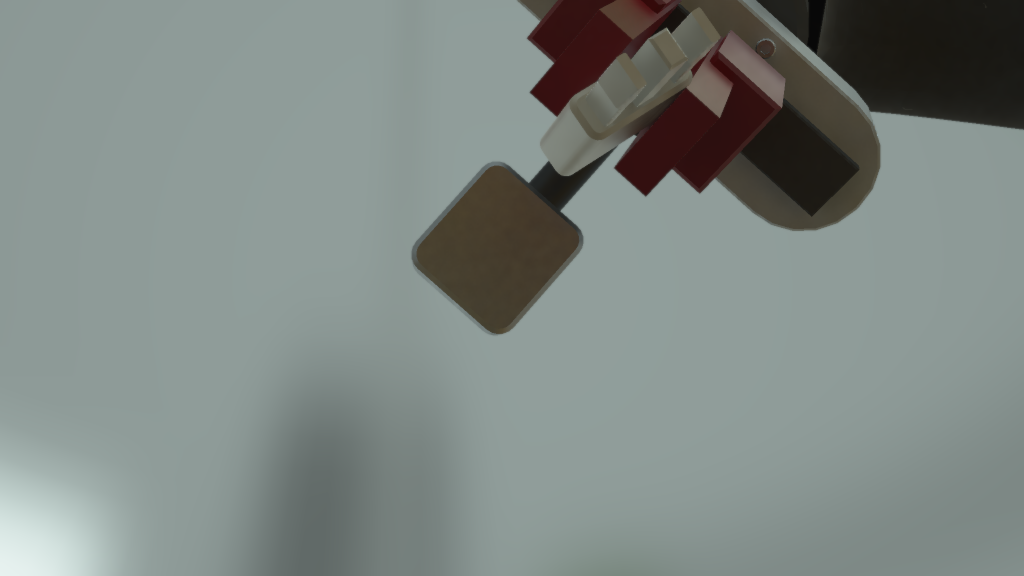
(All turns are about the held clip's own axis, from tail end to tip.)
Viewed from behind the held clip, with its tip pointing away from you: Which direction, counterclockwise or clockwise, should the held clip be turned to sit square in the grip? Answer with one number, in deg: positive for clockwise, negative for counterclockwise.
+15
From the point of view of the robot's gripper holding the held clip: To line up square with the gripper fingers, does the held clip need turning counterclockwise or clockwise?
Clockwise
